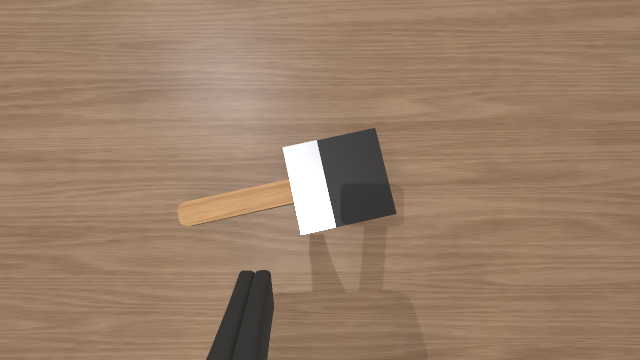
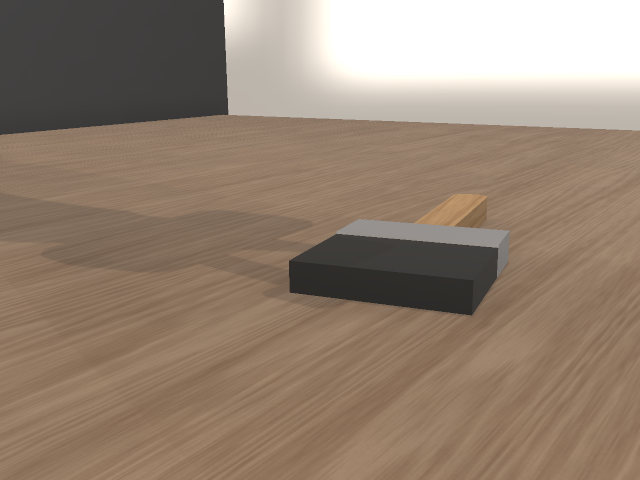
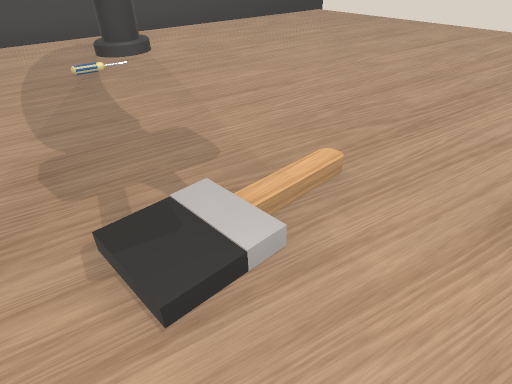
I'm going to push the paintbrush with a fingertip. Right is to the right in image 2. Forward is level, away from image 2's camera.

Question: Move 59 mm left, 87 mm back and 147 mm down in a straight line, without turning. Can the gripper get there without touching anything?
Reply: No.
